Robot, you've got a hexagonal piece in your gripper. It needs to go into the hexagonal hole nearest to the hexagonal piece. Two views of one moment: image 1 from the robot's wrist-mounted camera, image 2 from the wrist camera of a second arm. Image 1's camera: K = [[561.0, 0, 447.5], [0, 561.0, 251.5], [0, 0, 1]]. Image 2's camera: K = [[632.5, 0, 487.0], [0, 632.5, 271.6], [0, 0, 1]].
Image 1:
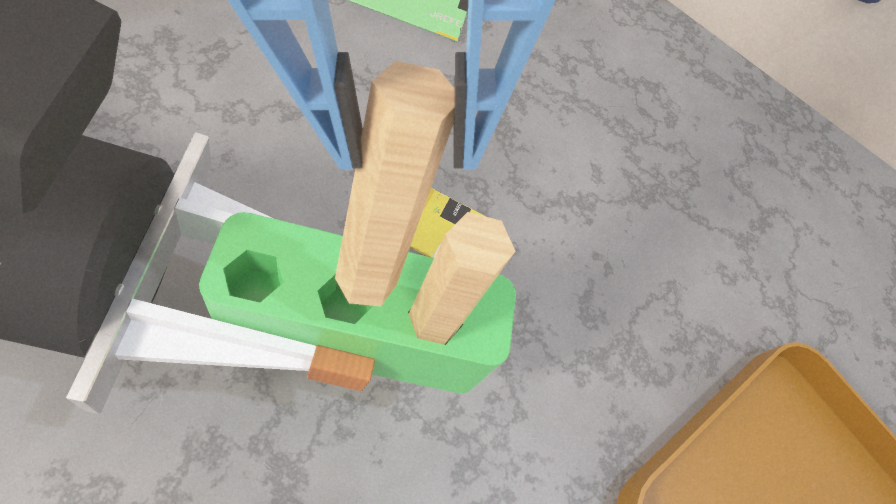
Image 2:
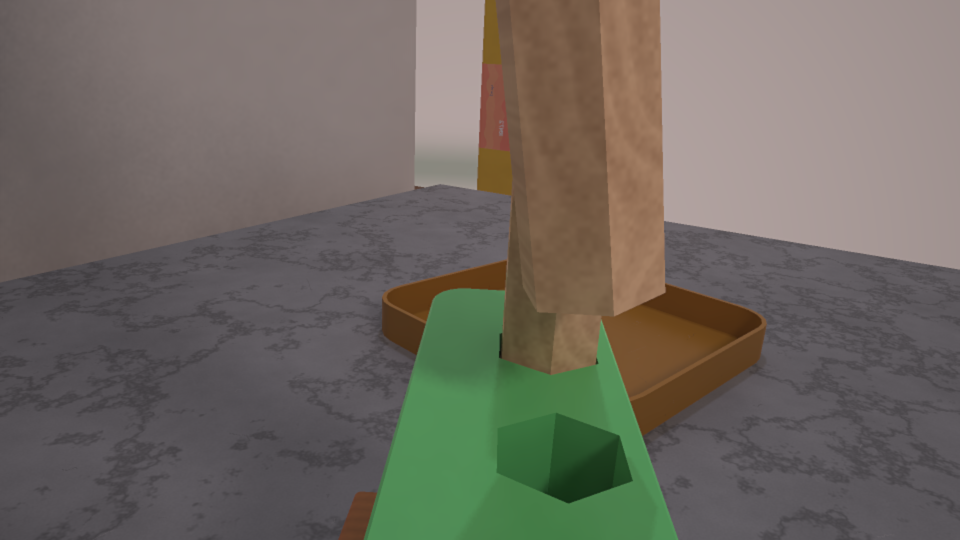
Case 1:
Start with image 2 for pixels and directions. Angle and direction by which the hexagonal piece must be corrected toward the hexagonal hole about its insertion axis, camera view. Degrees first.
9.1° clockwise

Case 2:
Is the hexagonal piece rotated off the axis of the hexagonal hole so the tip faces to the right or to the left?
Right

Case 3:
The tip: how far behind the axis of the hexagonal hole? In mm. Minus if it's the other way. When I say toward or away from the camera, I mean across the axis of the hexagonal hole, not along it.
5.9

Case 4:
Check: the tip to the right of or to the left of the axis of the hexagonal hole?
Right

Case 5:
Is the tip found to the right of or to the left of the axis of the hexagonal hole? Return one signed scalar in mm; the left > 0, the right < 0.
-1.5

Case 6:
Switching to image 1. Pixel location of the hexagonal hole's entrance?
[346, 297]

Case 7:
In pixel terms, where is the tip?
[366, 281]

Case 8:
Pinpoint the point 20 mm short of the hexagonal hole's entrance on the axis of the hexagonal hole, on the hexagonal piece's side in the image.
[350, 274]

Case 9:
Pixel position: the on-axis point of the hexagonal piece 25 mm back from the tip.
[378, 235]

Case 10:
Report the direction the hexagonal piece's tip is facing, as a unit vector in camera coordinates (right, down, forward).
[-0.26, 0.57, 0.78]

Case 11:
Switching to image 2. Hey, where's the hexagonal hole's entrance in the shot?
[561, 453]

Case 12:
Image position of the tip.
[590, 289]

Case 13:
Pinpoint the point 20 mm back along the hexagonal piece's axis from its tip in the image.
[582, 142]

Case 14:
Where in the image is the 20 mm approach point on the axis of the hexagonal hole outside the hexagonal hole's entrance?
[575, 323]

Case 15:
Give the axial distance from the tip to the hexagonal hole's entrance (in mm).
22.8

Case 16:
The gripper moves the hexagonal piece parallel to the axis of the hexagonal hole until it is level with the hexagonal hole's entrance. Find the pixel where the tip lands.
[574, 431]

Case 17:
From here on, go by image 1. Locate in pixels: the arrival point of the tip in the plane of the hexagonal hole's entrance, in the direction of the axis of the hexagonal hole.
[360, 307]

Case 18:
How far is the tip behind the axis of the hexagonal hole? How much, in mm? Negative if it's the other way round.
-2.7

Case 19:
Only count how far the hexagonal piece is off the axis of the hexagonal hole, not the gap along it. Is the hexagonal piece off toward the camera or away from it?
toward
